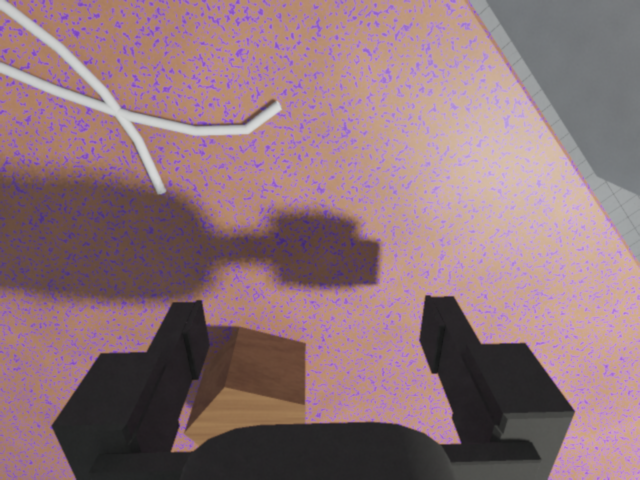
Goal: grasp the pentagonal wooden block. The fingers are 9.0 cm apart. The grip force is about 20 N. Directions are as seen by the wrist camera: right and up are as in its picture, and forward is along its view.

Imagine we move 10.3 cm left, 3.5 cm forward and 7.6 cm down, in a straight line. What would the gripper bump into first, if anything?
The pentagonal wooden block

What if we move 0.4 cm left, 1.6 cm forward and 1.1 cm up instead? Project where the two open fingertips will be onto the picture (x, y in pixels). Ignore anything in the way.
(207, 291) and (402, 286)

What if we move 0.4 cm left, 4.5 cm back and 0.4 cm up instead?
(149, 342) and (446, 335)

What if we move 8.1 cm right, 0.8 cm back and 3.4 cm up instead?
(405, 242) and (630, 237)
